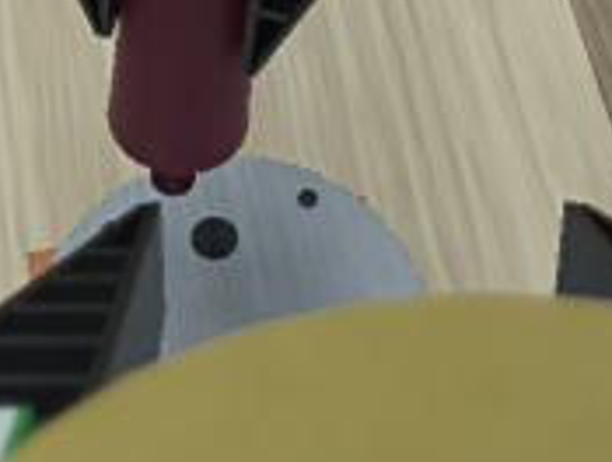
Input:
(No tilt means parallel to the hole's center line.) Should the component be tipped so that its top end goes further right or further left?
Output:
left
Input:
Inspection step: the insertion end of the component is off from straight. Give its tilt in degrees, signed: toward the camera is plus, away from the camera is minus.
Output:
3.2°
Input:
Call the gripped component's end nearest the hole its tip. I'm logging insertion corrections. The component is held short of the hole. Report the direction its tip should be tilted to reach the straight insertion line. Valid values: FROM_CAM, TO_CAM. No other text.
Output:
FROM_CAM
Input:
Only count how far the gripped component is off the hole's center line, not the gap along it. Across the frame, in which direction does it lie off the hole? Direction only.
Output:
left
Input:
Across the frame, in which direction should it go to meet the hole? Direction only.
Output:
right
